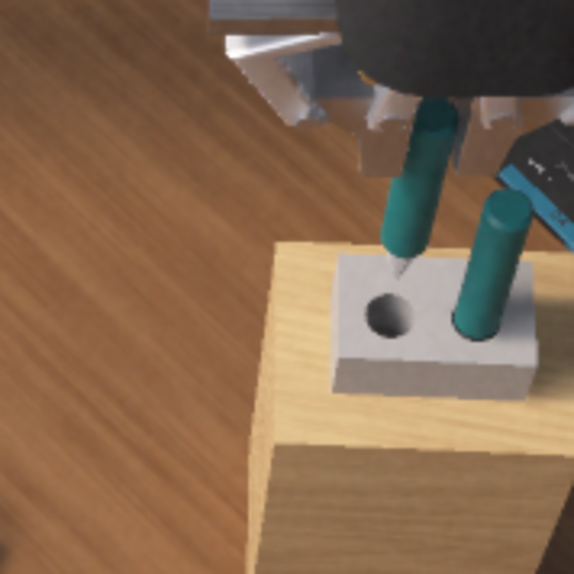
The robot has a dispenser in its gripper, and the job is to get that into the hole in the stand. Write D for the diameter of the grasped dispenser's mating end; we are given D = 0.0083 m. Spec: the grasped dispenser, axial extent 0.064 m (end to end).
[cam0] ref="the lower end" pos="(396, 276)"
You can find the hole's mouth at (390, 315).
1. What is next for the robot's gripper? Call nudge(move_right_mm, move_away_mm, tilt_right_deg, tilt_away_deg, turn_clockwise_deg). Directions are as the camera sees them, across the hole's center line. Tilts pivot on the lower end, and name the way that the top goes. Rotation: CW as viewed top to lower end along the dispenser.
nudge(0.6, -0.4, 0, 0, 0)
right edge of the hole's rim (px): (414, 321)
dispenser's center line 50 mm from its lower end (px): (423, 152)
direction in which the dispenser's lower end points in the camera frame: [0.01, 0.49, 0.87]
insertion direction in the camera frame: [0.01, 0.49, 0.87]
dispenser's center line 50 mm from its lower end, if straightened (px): (423, 152)
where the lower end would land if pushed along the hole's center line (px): (387, 313)
